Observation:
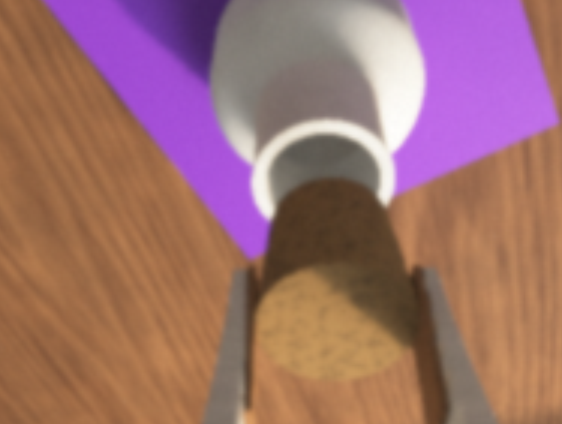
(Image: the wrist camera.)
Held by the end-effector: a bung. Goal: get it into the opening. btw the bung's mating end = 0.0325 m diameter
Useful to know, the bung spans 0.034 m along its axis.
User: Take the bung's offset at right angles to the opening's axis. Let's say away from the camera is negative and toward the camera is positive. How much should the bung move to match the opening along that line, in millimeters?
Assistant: -6.2 mm

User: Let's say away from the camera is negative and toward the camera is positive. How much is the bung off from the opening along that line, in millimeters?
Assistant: +6.2 mm

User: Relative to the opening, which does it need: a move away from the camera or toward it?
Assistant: away
